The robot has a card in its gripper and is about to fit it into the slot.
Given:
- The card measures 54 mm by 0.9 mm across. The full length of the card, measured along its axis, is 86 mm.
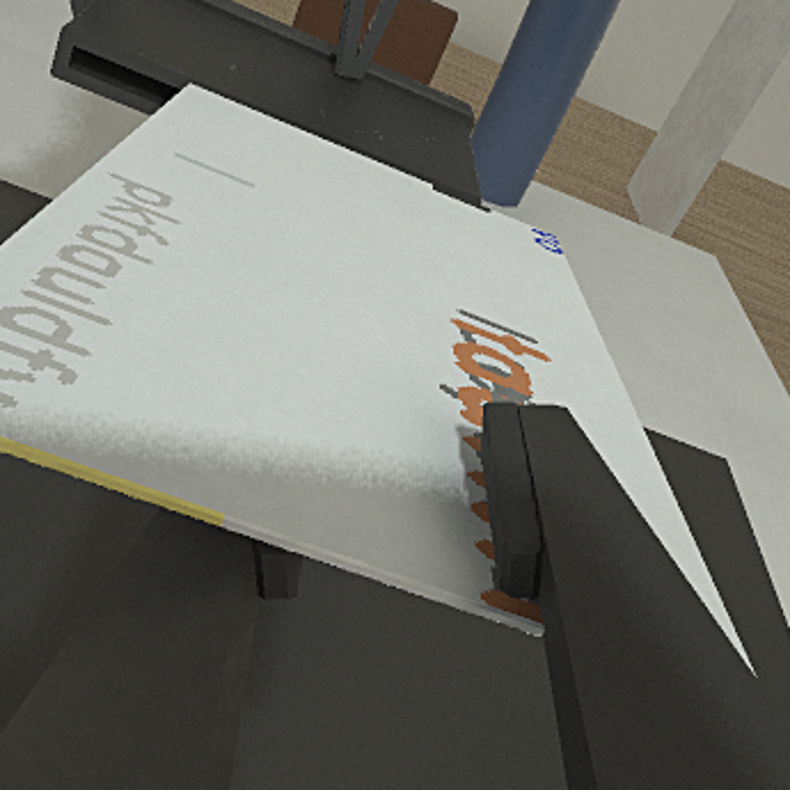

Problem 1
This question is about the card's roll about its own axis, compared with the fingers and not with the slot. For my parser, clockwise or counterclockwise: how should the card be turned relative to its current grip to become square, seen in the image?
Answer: counterclockwise
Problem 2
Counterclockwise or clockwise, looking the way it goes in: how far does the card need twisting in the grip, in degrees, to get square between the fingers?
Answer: counterclockwise, 23 degrees
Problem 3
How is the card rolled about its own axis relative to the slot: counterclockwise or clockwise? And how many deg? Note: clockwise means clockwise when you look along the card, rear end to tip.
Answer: 0°
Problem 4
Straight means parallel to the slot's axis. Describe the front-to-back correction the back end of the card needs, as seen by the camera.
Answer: Leaning away from the camera
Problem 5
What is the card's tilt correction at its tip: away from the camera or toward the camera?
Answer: The tip needs 5° toward the camera.
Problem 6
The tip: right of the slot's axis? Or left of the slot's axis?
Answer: Right
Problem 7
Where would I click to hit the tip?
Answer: (377, 164)
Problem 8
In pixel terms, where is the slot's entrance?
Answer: (273, 139)
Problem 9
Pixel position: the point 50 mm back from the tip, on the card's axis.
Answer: (364, 307)
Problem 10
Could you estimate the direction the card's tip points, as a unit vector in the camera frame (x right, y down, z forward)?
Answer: [0.00, -0.41, 0.91]
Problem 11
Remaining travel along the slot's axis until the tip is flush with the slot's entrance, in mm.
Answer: 1.3 mm
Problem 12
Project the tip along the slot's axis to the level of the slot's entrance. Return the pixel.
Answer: (377, 161)
